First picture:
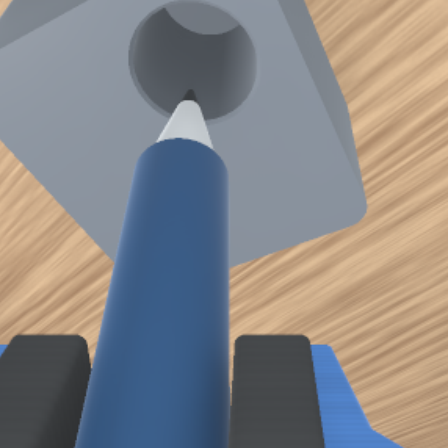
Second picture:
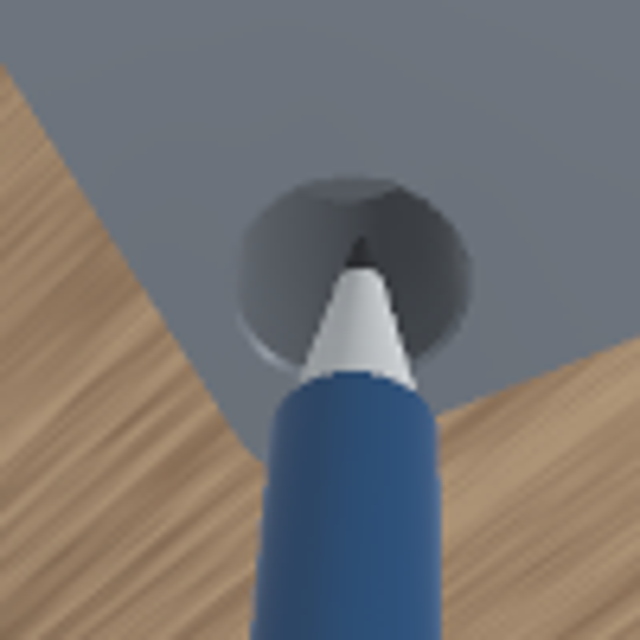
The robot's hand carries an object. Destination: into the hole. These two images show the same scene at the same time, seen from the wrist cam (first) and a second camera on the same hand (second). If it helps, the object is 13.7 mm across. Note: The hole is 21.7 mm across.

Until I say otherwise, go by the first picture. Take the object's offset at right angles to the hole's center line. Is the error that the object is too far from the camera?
Yes
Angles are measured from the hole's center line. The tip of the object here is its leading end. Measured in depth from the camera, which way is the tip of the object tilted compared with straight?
Away from the camera
